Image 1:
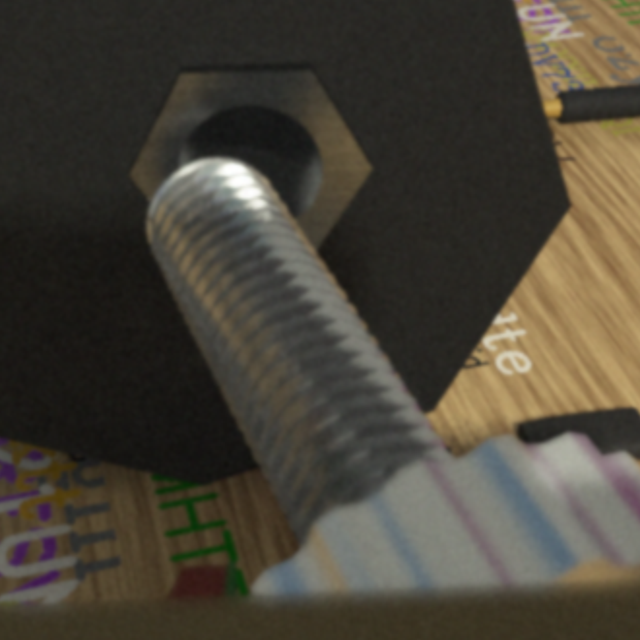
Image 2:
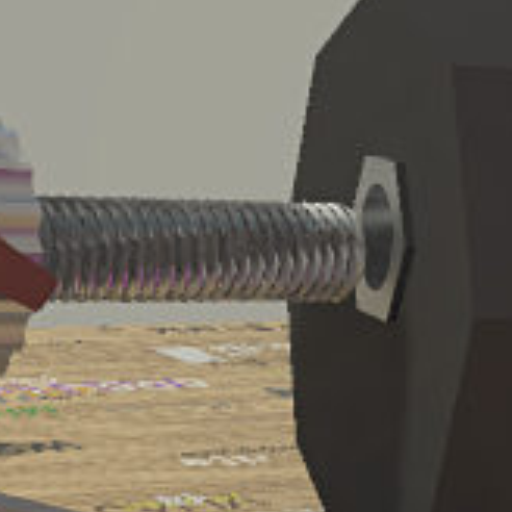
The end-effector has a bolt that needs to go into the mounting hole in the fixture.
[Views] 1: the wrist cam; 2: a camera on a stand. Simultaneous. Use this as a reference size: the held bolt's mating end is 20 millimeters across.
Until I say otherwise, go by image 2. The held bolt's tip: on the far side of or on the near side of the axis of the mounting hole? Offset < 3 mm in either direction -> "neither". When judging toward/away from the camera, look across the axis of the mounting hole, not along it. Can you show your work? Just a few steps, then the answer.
Image 2: tip at (339,252), mounting hole at (375,237)
Image 1: tip at (209,216), mounting hole at (251,172)
Let g be the gap along the axis, d the offset away from image 2's camera, and s the offset downward in image 2
s ≈ 3.2 mm
In image 2 it looks 7.2 mm out along the axis: 0.95 g + 0.32 d = 7.2
In image 1 it looks -6.3 mm across the axis (right is positive): -0.99 d + 0.13 s = -6.3
Solving: g = 5.3 mm, d = 6.8 mm
So: Far side
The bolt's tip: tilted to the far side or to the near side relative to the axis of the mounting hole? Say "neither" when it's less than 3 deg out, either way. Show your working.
If it were straight, the bolt would be seen about 73° from end-on
It's seen about 54° from end-on
Its rear end leans 73 - 54 = 19° to the near side, so its tip points to the far side
So: Far side
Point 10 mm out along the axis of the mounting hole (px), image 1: (251,210)
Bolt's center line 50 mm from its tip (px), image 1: (337,434)
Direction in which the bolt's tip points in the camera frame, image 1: [-0.36, -0.66, 0.66]
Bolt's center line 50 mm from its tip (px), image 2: (121,249)
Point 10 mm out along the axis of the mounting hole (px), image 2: (327,236)
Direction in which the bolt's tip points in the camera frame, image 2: [0.80, 0.04, 0.60]
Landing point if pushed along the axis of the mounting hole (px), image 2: (364,252)
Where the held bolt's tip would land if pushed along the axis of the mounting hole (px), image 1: (209,195)
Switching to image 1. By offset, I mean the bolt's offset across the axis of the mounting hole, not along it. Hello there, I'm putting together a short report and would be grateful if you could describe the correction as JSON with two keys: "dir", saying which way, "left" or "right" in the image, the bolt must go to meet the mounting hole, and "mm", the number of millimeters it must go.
{"dir": "right", "mm": 6.2}
